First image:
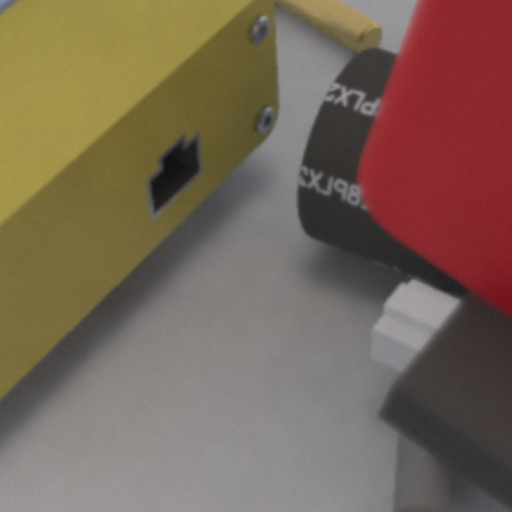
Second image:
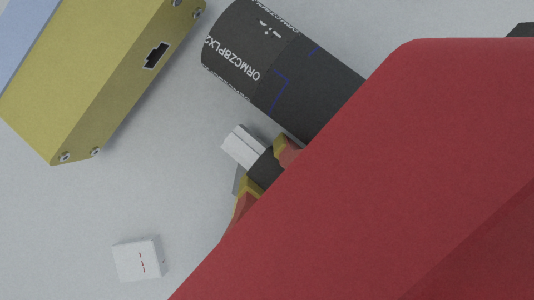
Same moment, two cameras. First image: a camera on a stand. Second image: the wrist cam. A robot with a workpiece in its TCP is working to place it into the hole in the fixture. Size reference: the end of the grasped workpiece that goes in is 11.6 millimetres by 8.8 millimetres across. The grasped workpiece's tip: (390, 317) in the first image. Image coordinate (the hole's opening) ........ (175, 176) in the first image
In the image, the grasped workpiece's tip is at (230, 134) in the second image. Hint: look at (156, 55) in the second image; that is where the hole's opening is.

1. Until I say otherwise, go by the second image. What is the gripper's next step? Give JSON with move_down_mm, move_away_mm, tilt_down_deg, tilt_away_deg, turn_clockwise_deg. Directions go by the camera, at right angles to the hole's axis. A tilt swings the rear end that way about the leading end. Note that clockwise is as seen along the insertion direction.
{"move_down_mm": -3.4, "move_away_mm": -4.5, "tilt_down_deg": 2, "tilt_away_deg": -1, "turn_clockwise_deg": 0}
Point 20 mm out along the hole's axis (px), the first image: (279, 224)
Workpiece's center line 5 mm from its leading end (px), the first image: (420, 331)
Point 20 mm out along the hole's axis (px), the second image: (192, 88)
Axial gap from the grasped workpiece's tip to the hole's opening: 42.9 mm
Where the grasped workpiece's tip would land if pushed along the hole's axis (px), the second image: (154, 65)
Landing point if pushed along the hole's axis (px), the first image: (160, 209)

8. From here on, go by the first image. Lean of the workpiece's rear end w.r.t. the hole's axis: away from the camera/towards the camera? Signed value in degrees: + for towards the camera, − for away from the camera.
-2.0
